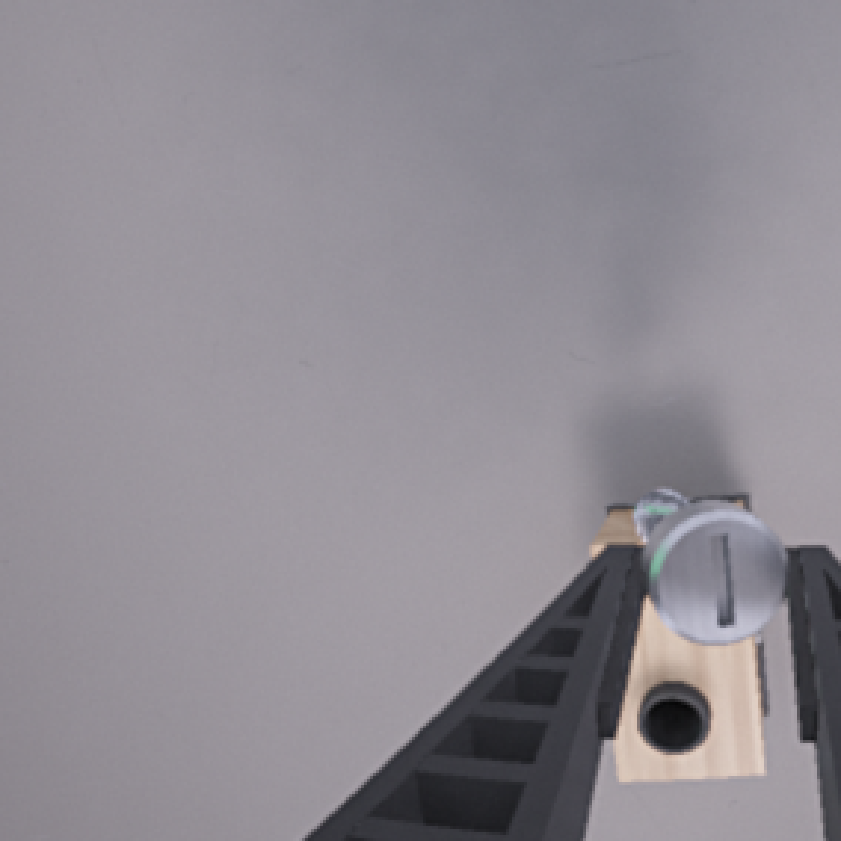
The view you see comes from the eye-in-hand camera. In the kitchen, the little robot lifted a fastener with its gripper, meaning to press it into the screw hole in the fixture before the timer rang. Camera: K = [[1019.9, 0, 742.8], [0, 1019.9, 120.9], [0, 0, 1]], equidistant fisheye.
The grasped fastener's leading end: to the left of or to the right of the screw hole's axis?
left

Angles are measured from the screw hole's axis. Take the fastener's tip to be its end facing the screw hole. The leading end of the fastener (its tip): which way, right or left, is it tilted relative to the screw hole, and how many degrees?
Left, 15°

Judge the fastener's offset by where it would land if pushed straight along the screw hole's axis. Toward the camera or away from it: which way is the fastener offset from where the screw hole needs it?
Toward

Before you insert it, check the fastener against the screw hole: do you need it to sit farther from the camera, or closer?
Farther

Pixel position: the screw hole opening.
[673, 724]

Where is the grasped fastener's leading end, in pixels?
[661, 515]

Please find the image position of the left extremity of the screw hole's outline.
[643, 717]

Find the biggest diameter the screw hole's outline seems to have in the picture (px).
61 px

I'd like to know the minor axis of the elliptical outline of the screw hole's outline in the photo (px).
52 px

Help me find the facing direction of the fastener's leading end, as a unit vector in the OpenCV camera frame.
[-0.27, 0.16, 0.95]

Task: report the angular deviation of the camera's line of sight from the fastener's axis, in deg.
16°

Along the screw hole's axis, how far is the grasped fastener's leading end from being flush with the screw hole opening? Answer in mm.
1.4 mm

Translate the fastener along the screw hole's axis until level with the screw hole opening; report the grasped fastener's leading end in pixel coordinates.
[661, 514]

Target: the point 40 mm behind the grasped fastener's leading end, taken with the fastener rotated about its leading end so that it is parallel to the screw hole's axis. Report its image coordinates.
[637, 579]

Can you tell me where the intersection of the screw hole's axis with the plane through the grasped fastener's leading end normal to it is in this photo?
[672, 727]
